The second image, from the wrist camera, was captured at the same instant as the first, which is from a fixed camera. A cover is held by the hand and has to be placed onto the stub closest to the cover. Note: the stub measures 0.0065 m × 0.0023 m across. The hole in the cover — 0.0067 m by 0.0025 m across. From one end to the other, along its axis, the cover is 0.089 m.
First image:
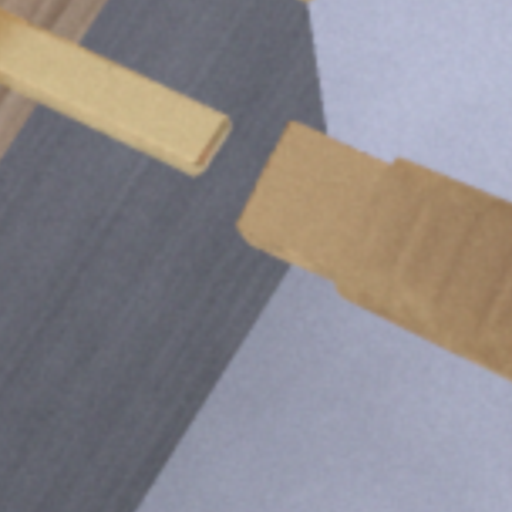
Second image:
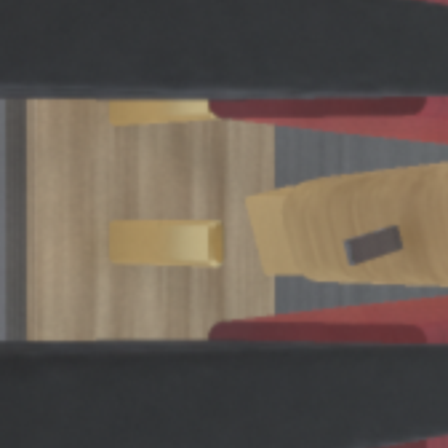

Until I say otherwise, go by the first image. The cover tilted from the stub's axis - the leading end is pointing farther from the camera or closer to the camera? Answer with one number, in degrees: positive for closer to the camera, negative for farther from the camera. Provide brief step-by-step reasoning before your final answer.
Leading end at [268, 181]
20 mm back along its center line: [464, 269]
If it were straight, that would be at [461, 273]
The difference has a component of 1.4 px farther from the camera
At about 2.8 px/mm, that's 1.4 / 2.8 = 0.5 mm
Its tail end leans asin(0.5 / 20) = 1° that way, so its leading end points closer to the camera
Answer: 1
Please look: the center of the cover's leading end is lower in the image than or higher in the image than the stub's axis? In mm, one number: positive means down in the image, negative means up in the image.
0.6
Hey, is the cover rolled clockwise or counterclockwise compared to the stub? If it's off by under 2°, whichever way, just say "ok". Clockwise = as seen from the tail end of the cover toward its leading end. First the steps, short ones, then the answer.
Across its leading end, its midline runs from [241, 236] to [296, 127]
Matched to the stub, that would run from [239, 230] to [298, 132]
So it's rolled about 14° counterclockwise
Answer: counterclockwise
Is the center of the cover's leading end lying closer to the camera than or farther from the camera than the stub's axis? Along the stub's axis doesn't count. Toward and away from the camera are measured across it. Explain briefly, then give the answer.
The first image: leading end at [268, 181], stub at [216, 148]
The second image: leading end at [276, 230], stub at [219, 243]
Let g be the gap along the axis, d the offset away from the first image's camera, and s the offset downward in the first image
s ≈ 0.6 mm
In the first image it looks 5.6 mm out along the axis: 0.95 g + 0.3 d = 5.6
In the second image it looks 6.9 mm out along the axis: 0.51 g + 0.79 d + 0.35 s = 6.9
Solving: g = 4.0 mm, d = 5.9 mm
Answer: farther
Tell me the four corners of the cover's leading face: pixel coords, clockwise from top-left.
[289, 117], [302, 136], [248, 244], [233, 227]
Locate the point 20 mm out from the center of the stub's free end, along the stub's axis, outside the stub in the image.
[410, 241]
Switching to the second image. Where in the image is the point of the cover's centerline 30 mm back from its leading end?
[423, 224]
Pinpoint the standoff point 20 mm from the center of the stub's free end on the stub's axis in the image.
[310, 244]
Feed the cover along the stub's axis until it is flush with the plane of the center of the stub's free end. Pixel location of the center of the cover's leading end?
[258, 230]
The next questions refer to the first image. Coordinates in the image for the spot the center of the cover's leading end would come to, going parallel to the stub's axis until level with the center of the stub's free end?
[230, 163]
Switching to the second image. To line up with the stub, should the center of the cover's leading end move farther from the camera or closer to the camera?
closer
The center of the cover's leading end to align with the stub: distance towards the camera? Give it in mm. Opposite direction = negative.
5.6
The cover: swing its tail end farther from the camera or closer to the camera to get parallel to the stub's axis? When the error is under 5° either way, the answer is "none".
none
